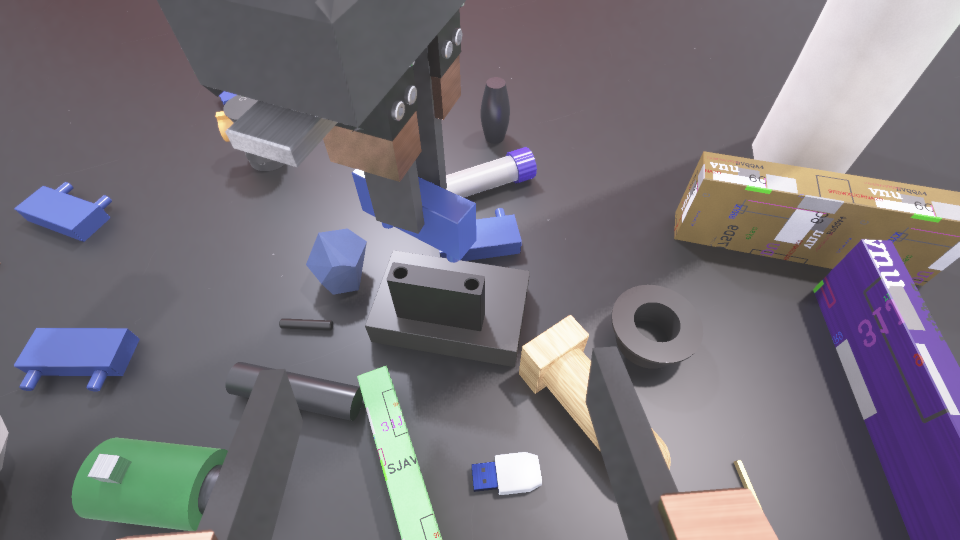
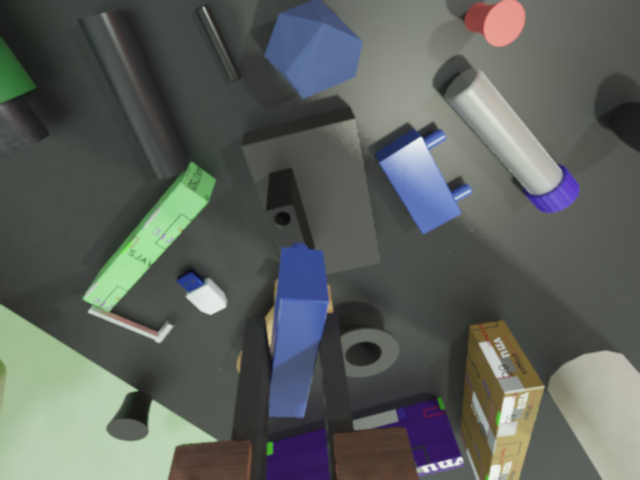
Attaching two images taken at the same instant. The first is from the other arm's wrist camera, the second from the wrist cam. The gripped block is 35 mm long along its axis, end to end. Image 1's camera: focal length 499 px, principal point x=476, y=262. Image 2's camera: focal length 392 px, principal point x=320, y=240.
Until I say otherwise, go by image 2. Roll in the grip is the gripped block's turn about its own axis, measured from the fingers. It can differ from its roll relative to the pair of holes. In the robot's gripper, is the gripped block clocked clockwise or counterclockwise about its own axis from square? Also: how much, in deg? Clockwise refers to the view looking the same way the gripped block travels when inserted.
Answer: clockwise, 10°

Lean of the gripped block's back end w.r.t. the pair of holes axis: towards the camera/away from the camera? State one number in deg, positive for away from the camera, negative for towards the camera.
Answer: 0

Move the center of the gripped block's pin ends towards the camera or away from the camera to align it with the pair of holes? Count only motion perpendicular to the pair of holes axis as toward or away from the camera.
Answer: away

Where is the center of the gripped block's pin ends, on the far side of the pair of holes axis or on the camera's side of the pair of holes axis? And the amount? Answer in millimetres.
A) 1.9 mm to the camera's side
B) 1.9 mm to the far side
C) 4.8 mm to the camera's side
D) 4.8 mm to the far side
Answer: C

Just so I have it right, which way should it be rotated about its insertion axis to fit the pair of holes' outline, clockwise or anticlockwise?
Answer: Anticlockwise

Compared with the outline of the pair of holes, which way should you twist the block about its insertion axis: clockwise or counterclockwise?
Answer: Twist it counterclockwise.
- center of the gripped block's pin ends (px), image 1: x=420, y=240
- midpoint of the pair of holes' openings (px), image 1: x=435, y=278
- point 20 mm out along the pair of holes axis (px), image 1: x=432, y=254
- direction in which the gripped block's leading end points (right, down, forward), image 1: [0.01, 0.59, 0.81]
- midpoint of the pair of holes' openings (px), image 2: x=294, y=254
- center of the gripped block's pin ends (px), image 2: x=292, y=289
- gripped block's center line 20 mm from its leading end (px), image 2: x=293, y=329
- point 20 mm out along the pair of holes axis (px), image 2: x=294, y=284
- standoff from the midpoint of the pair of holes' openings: 28.8 mm
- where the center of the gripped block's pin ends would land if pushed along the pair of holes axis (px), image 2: x=292, y=245
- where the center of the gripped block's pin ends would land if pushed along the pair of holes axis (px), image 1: x=426, y=276

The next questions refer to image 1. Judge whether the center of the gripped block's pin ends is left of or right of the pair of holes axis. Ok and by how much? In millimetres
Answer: left, 4.5 mm

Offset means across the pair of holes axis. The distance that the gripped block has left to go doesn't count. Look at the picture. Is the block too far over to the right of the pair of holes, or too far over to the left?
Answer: left
